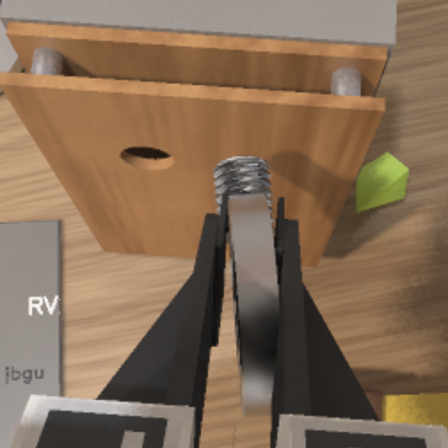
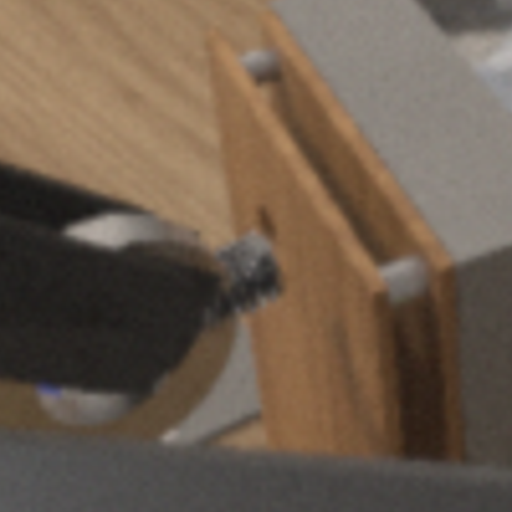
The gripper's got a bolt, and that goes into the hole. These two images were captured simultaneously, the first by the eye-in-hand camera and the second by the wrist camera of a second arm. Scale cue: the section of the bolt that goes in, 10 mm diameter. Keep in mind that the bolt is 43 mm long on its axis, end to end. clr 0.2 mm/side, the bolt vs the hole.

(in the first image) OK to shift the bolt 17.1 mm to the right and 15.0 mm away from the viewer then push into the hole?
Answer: Not yet. That move goes the wrong way. Tilt the bolt's tail end 9 degrees to the left, pivoting on its tip. Shift the bolt 17.1 mm to the left and 15.0 mm away from the viewer. Then guide it straight in.
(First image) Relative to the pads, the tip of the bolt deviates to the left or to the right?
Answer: Left
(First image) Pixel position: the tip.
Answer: (241, 166)
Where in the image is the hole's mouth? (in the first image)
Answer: (147, 158)
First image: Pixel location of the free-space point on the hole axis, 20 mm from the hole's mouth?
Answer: (136, 258)
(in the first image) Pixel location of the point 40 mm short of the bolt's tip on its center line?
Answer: (260, 399)
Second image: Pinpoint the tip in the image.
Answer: (268, 263)
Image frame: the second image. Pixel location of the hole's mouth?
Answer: (270, 238)
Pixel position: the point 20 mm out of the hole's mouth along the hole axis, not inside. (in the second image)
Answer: (140, 283)
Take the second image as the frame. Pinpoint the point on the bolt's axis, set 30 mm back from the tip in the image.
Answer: (63, 366)
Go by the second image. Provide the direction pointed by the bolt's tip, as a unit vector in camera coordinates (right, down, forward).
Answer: [0.84, -0.38, 0.38]
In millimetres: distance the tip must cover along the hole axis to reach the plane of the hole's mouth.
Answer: 6.0 mm
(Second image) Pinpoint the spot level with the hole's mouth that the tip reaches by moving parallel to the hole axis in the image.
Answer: (310, 248)
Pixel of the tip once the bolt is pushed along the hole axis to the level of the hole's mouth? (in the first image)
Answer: (243, 133)
